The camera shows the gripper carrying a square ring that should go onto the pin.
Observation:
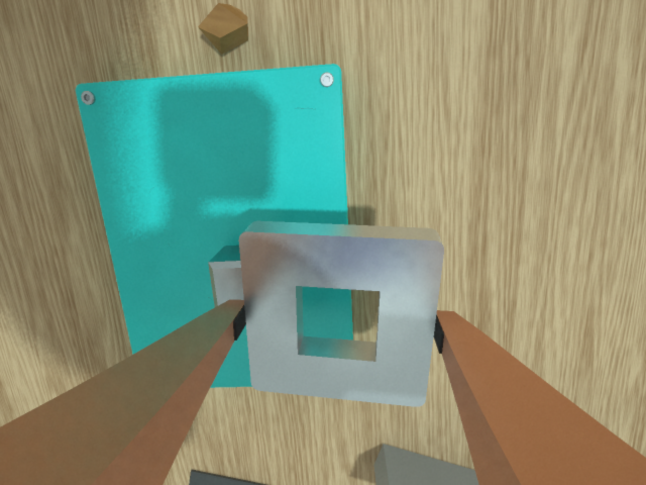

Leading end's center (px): (339, 307)
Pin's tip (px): (239, 290)
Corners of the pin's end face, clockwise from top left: (212, 268), (260, 266), (265, 311), (218, 313)
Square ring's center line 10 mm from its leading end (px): (337, 323)
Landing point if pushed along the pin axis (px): (339, 298)
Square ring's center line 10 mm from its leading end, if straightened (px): (339, 320)
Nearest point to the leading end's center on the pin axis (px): (233, 298)
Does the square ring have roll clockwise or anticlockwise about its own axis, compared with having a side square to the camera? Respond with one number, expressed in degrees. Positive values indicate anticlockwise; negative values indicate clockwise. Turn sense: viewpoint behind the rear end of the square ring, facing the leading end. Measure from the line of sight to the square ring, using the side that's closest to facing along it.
+7.9
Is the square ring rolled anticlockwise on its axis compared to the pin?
No
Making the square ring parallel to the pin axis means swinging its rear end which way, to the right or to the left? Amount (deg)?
Right, 3.4 degrees
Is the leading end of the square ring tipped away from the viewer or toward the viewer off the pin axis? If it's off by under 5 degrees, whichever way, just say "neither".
Toward
